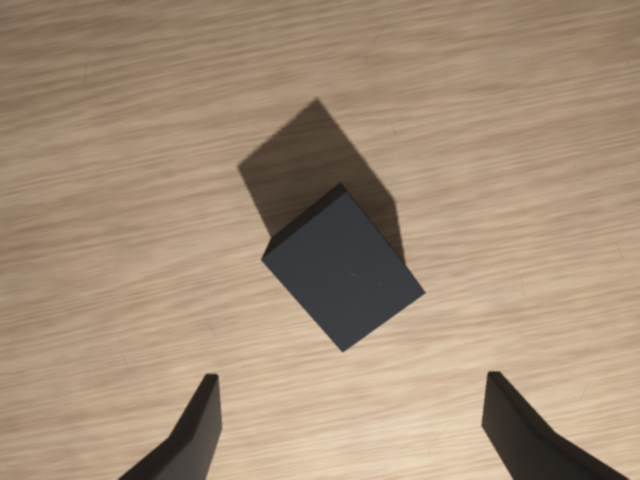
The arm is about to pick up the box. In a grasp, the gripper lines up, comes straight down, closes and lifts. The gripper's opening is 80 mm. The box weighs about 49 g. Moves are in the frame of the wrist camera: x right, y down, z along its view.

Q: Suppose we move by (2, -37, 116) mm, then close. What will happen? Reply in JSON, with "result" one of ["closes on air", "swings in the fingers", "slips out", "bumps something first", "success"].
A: {"result": "bumps something first"}
